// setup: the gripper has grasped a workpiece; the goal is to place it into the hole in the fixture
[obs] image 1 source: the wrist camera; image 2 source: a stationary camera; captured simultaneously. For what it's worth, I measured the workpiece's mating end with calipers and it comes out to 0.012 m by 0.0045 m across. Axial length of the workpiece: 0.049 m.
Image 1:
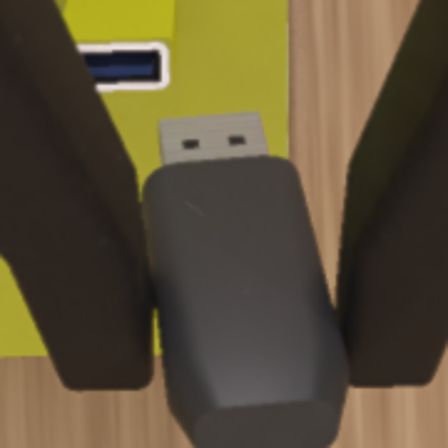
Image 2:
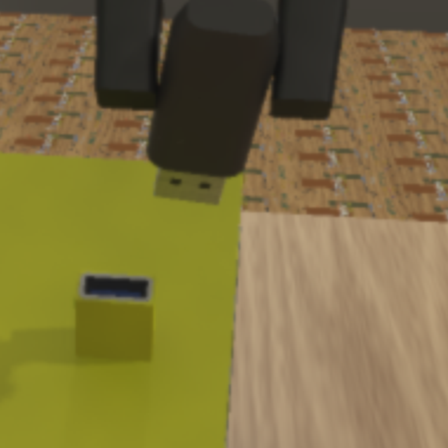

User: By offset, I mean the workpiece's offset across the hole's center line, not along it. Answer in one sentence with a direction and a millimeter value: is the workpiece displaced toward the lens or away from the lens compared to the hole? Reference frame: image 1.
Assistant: It is displaced 3.7 mm toward the lens.
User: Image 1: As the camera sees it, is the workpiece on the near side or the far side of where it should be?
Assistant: the near side
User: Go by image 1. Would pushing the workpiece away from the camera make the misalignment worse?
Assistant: No
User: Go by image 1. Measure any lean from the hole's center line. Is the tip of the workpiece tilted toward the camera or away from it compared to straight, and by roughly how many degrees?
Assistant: Toward the camera, 9°
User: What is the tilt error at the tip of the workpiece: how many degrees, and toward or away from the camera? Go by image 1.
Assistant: 9° toward the camera
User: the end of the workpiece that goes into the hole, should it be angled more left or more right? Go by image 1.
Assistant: right
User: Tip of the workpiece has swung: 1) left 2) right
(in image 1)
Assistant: 1
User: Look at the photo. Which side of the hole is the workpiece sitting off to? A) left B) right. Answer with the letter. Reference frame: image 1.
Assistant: B
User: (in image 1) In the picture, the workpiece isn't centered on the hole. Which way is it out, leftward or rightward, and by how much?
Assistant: Rightward, 12.3 mm
